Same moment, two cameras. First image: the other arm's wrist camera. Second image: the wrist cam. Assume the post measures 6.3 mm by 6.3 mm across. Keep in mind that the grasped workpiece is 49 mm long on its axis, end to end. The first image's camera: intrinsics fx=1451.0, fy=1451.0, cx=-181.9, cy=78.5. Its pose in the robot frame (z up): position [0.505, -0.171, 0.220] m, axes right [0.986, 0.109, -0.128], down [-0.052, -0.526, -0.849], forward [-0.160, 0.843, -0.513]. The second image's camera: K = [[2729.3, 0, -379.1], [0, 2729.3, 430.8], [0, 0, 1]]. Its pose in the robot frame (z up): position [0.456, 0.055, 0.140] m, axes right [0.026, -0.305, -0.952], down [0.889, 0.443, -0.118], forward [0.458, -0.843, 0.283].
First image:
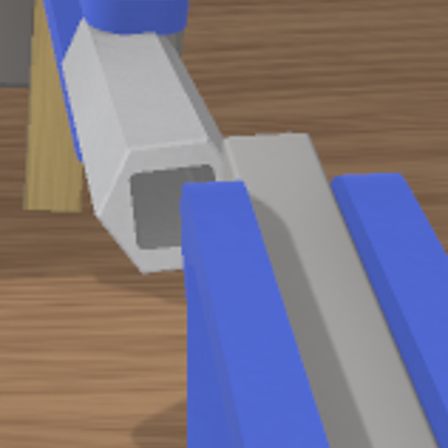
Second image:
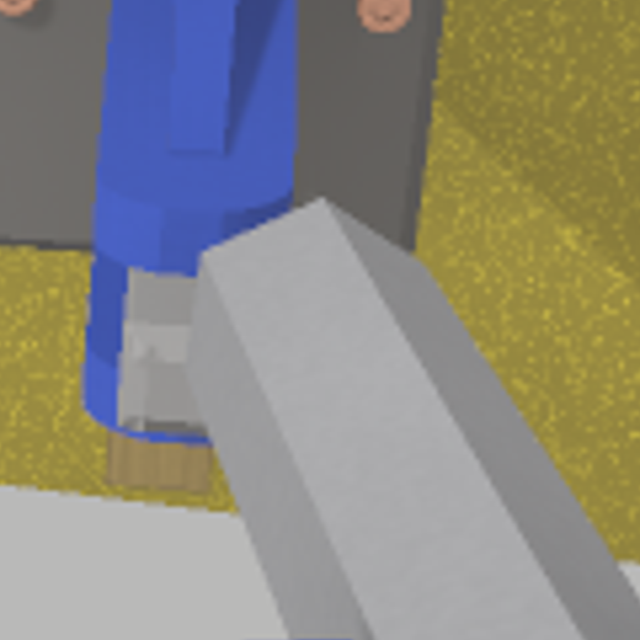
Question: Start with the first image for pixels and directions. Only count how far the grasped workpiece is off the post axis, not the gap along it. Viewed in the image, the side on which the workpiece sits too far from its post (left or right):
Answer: Left
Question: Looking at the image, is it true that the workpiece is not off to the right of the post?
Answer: Yes
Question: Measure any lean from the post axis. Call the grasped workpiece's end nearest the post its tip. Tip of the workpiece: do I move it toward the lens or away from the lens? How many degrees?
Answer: Away from the lens, 10°
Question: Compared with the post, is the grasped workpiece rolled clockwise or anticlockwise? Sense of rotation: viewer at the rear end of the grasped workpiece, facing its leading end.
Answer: clockwise
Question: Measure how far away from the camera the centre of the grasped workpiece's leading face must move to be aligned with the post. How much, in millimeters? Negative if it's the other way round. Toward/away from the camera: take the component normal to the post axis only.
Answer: -4.1
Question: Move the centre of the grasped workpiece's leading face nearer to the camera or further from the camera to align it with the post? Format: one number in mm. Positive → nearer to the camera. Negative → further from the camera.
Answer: 4.1
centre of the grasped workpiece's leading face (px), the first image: (175, 207)
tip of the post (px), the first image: (262, 162)
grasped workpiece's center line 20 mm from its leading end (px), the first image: (147, 133)
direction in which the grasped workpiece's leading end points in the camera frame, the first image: [-0.10, 0.27, -0.96]
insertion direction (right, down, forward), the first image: [-0.11, 0.43, -0.90]
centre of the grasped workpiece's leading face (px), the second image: (301, 315)
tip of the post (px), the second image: (179, 392)
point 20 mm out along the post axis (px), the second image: (169, 577)
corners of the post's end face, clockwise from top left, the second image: (132, 344), (233, 351), (225, 439), (126, 432)
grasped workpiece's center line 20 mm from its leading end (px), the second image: (392, 492)
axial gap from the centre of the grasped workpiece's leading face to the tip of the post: 3.4 mm
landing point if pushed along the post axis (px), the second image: (300, 289)
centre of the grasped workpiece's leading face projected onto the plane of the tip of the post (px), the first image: (179, 229)
